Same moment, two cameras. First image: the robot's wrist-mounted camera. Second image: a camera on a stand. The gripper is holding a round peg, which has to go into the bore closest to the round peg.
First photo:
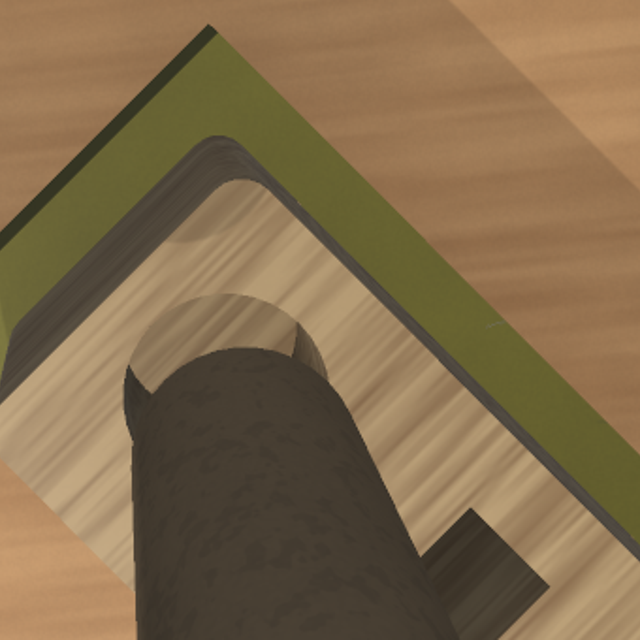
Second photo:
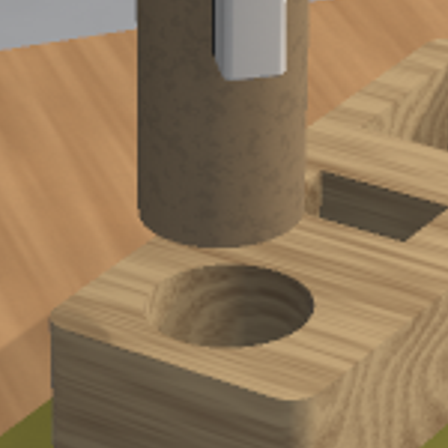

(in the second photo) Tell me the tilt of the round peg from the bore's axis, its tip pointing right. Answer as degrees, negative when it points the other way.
0
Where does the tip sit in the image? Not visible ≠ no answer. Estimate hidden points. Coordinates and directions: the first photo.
(246, 462)
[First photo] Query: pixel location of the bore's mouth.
(226, 397)
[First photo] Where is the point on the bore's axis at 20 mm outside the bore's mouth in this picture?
(245, 469)
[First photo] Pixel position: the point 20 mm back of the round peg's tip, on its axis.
(270, 560)
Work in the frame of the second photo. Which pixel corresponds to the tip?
(220, 208)
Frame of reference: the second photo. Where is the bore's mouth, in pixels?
(228, 305)
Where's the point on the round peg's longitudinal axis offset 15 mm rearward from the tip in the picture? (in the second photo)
(221, 136)
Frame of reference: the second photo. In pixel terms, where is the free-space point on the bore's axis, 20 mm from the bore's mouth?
(229, 212)
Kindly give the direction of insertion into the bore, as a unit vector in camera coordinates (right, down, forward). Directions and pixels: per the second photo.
[0.08, 0.80, 0.59]
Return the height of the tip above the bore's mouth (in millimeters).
21 mm
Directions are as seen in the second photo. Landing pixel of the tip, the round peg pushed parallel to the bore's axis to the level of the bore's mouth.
(220, 306)
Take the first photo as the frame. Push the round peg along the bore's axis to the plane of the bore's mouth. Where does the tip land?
(226, 387)
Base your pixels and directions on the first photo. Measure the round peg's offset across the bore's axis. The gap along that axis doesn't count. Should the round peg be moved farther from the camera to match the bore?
Yes
